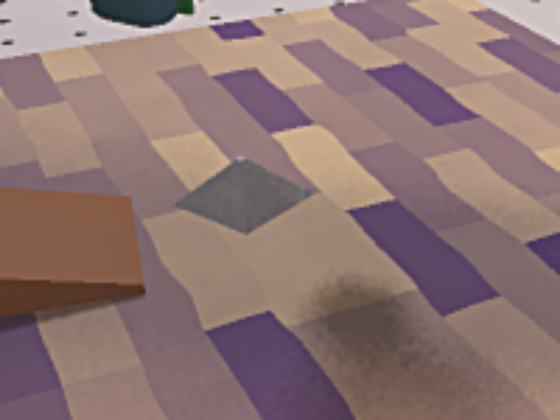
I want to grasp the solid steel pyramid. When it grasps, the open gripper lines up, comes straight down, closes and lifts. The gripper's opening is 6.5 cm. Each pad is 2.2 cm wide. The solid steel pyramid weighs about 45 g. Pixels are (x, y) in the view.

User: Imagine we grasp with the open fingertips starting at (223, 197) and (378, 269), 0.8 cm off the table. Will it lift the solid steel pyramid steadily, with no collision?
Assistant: No
